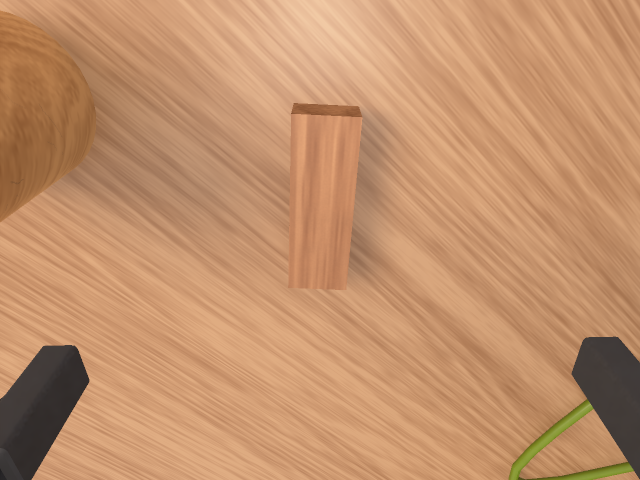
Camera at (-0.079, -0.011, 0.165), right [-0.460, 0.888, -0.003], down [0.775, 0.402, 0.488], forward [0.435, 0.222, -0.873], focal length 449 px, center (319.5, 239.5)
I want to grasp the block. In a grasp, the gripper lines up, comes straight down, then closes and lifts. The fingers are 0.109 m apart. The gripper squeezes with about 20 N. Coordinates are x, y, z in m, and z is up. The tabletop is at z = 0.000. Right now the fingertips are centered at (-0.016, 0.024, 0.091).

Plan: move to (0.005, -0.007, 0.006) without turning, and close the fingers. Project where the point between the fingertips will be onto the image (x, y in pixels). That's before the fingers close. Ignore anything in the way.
(231, 211)

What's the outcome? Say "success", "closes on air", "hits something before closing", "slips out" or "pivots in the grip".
success
